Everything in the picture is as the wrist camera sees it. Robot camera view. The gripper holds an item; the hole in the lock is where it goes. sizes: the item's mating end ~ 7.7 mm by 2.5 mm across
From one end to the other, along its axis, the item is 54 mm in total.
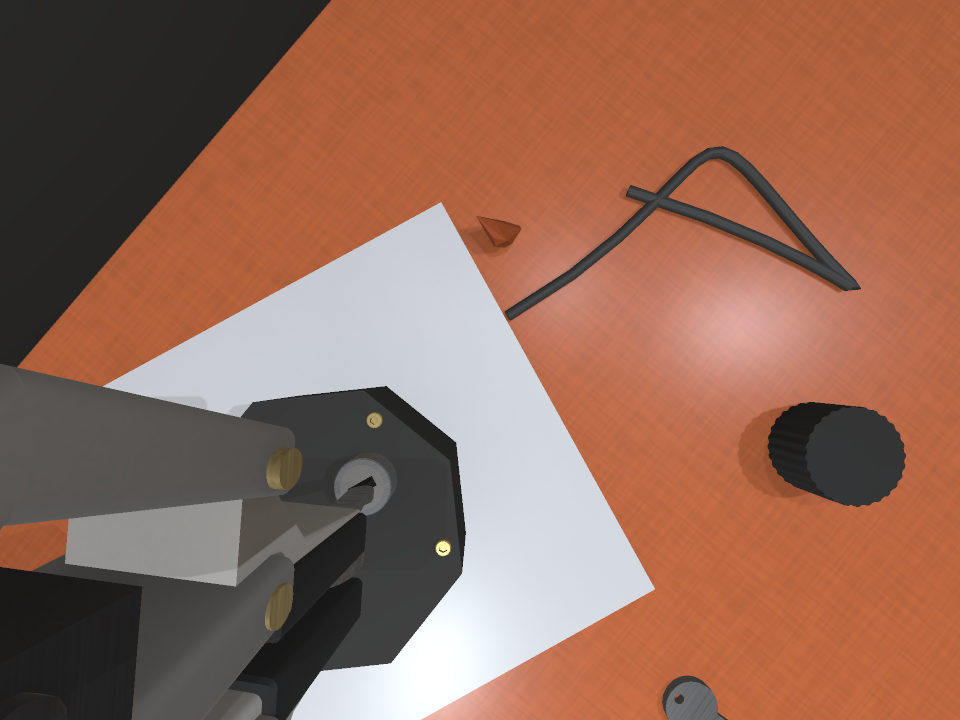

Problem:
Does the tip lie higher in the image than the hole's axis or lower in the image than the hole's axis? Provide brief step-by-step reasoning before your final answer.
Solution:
Tip at (366,490), hole at (362,487)
Gap along the axis ≈ 10.6 mm
Pushed straight in, it lands at (376,480)
Its miss has a component of 6.6 px up in the image
Scale that way ≈ 3.29 px/mm
Offset = 6.6 / 3.29 = 2.0 mm
=> Higher
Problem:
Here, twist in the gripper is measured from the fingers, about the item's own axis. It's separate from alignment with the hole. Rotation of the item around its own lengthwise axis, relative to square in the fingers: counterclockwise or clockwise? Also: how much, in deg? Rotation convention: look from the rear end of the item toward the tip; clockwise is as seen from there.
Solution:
Counterclockwise, 2°
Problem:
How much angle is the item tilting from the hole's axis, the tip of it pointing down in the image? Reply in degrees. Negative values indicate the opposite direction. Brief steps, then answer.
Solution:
Tip at (366,490)
10 mm back along its center line: (356,500)
If it were straight, that would be at (356,500)
The difference has a component of 0.0 px down in the image
At about 3.9 px/mm, that's 0.0 / 3.9 = 0.0 mm
Its rear end leans asin(0.0 / 10) = 0° that way
=> 0
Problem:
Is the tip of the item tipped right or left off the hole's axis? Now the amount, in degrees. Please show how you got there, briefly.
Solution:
Tip at (366,490)
10 mm back along its center line: (356,500)
If it were straight, that would be at (356,500)
The difference has a component of 0.0 px right
At about 3.86 px/mm, that's 0.0 / 3.86 = 0.0 mm
Its rear end leans asin(0.0 / 10) = 0° that way
=> 0°
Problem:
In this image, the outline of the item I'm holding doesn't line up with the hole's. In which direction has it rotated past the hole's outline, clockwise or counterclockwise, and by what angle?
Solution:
Clockwise, 30°.
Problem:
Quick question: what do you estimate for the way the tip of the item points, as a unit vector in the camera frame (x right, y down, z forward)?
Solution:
[0.01, 0.03, 1.00]
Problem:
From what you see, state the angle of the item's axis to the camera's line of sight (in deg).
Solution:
21°
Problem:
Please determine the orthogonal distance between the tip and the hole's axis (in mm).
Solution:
4.7 mm
